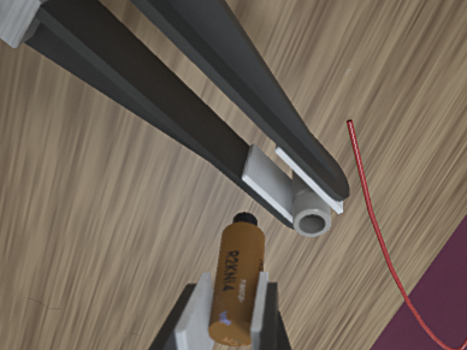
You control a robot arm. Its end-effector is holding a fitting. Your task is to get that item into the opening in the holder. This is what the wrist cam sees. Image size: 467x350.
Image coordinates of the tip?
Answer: [245, 220]
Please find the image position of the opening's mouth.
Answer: [312, 224]
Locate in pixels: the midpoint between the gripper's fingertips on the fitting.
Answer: [238, 303]
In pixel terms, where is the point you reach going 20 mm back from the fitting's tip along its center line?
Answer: [240, 263]
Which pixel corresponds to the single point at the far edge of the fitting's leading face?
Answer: [245, 229]
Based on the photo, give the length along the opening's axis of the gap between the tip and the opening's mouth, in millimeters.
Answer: 1.0 mm
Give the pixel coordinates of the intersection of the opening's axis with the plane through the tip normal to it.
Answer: [312, 226]
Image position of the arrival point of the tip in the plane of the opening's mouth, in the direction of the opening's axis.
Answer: [245, 218]
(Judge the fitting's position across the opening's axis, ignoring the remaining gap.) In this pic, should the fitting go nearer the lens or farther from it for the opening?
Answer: Farther
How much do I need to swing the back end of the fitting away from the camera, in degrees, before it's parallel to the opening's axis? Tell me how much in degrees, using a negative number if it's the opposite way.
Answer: 1
